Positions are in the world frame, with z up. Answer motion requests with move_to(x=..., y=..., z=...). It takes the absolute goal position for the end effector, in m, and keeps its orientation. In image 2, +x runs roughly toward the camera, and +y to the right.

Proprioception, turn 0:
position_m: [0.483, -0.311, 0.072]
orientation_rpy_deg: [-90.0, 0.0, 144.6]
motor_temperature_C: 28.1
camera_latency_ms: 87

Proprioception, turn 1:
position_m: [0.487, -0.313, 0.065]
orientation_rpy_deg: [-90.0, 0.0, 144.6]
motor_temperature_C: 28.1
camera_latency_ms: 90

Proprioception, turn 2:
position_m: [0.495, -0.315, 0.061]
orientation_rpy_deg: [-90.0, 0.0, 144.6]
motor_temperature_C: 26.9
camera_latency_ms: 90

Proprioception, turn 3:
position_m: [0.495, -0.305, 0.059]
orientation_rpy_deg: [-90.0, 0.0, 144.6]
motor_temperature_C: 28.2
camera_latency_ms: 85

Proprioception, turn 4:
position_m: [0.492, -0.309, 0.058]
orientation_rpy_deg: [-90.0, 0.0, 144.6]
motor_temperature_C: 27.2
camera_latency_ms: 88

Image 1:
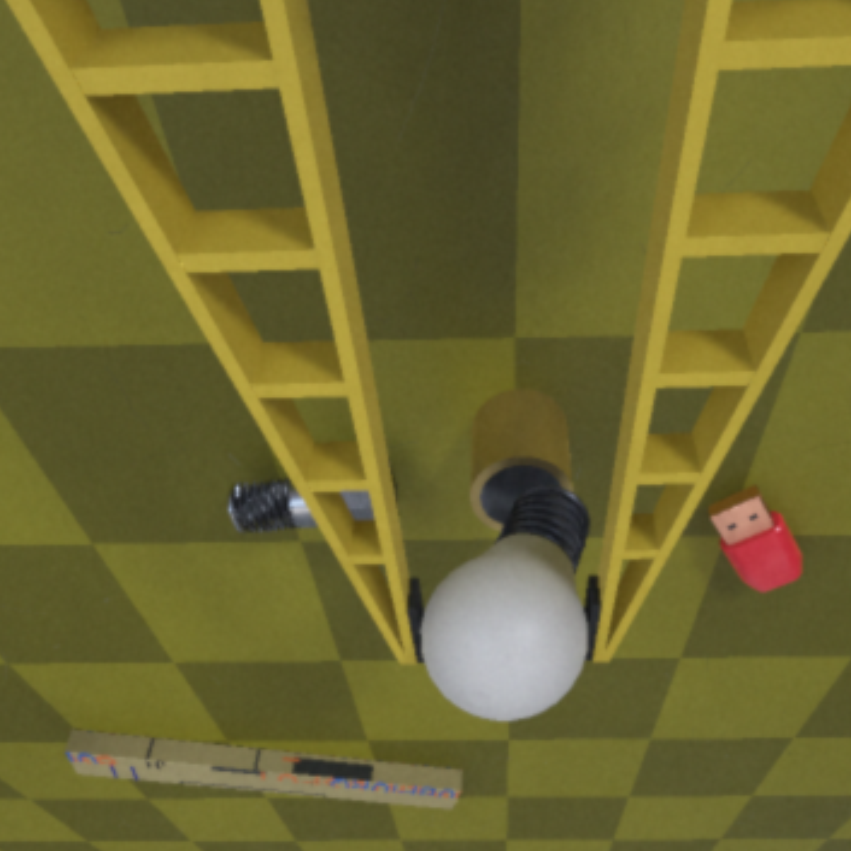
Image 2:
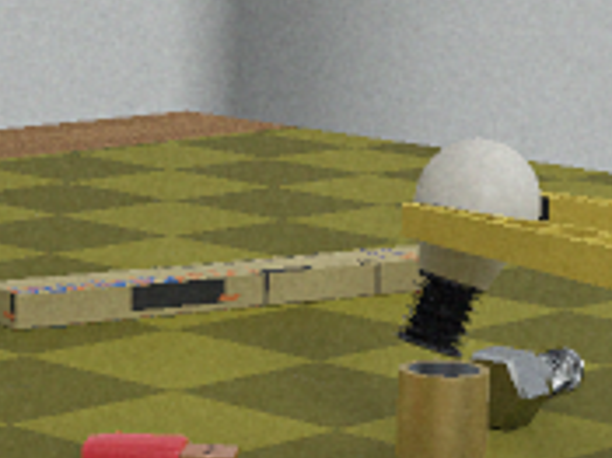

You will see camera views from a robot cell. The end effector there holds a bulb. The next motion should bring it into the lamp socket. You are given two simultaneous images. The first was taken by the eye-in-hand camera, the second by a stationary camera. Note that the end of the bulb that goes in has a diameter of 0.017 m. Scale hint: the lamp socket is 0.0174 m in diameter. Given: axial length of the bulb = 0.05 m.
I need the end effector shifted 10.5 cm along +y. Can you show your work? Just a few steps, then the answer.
Now at [0.492, -0.309, 0.058]
Move by [0.000, 0.105, 0.000]
x: 0.492 + 0.000 = 0.492
y: -0.309 + 0.105 = -0.204
z: 0.058 + 0.000 = 0.058
=> move_to(x=0.492, y=-0.204, z=0.058)
